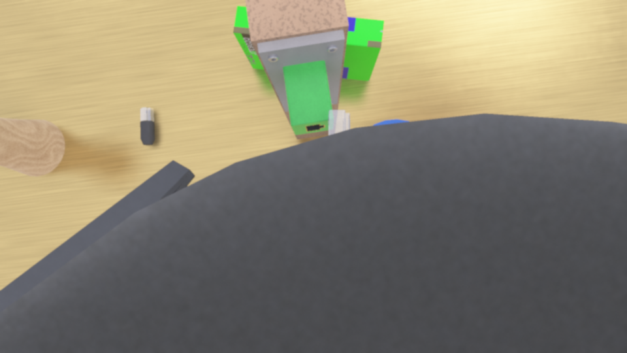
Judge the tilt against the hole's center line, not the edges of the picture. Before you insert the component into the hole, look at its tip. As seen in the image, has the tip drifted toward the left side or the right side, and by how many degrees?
The right side, 8 degrees

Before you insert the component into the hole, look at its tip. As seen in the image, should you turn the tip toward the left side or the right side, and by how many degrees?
The left side, 8 degrees

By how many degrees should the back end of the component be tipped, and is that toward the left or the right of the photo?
8°, toward the right.

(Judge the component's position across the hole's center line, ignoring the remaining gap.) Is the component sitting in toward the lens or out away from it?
in

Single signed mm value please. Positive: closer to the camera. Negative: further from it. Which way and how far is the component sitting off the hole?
25.6

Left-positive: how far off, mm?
-11.6 mm

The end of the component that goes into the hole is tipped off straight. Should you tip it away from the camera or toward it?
toward

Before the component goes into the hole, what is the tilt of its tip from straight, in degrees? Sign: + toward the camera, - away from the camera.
-5°
